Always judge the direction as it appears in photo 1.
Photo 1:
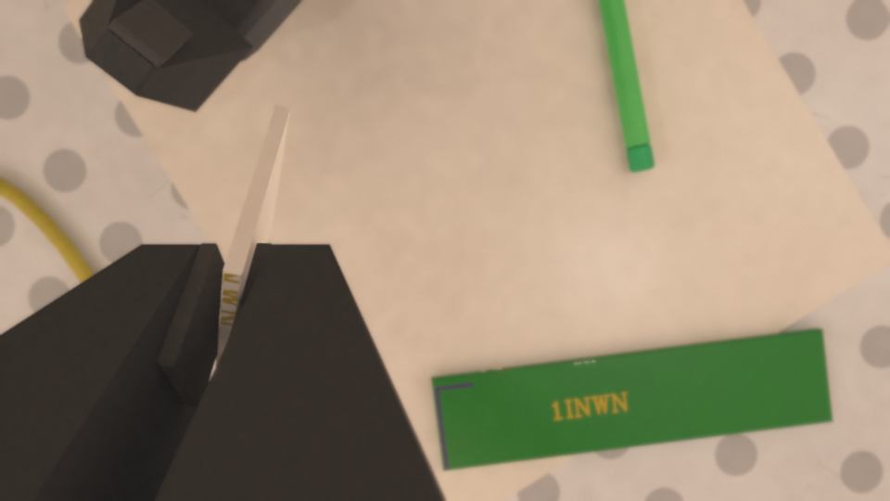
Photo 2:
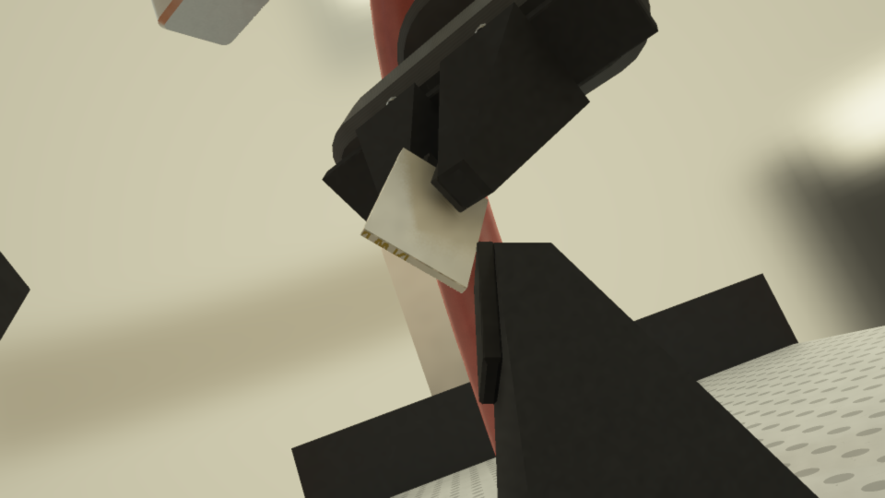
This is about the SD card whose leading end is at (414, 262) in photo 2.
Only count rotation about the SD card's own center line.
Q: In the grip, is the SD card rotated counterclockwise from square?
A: No

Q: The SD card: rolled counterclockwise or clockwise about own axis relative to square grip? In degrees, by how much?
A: Clockwise, 18°
